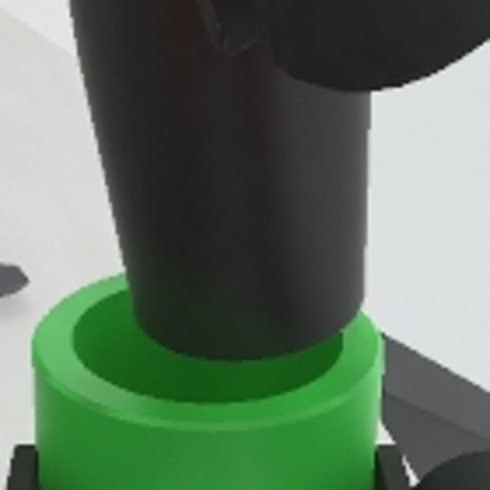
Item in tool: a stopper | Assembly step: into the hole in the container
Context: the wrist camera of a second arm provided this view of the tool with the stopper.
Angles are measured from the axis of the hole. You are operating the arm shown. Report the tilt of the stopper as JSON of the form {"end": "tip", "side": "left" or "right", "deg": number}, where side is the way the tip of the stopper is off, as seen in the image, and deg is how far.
{"end": "tip", "side": "right", "deg": 6}

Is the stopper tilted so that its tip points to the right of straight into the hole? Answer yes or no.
yes

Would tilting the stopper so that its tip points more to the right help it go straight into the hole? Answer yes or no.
no

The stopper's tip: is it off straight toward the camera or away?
Away, by 5°.

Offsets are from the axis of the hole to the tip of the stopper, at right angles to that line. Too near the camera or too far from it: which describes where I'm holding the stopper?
Too far from it.

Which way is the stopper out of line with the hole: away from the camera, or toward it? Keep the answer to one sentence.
It is out of line away from the camera.

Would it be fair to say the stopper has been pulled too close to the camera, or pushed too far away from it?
pushed

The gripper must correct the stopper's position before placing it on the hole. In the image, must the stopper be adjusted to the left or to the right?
To the left
